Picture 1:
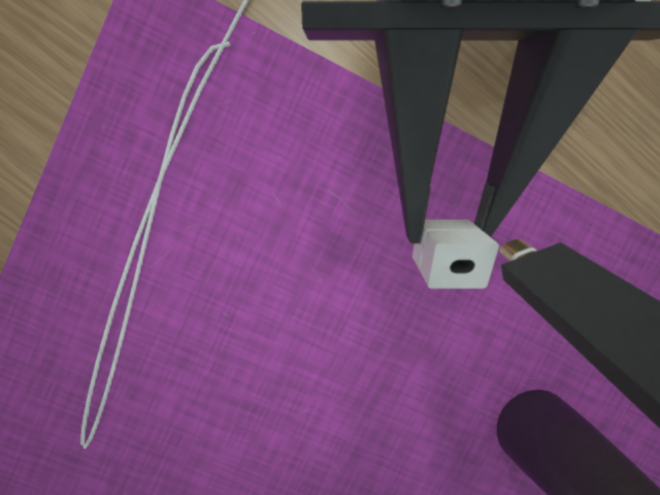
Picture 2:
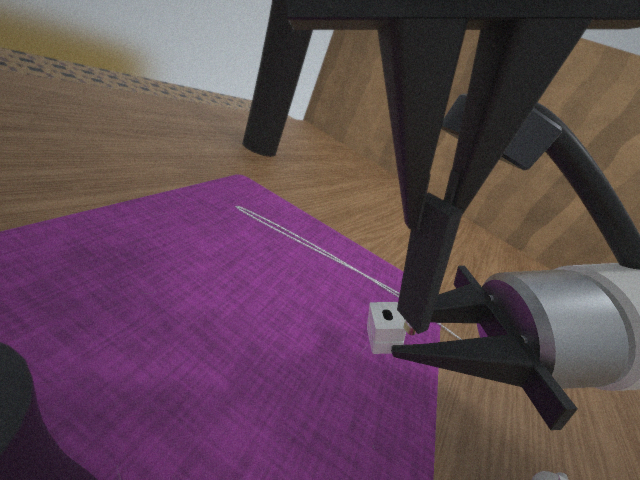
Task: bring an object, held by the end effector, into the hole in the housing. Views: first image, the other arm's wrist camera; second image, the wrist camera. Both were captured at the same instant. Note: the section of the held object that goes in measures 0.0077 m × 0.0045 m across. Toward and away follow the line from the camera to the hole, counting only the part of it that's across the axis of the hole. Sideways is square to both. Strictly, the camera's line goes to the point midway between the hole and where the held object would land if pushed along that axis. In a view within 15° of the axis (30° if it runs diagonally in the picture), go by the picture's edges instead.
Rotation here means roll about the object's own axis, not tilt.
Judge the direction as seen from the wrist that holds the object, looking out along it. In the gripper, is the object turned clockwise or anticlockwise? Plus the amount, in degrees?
Anticlockwise, 23°
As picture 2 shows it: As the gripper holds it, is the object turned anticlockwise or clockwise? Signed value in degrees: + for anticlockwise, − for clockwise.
+23
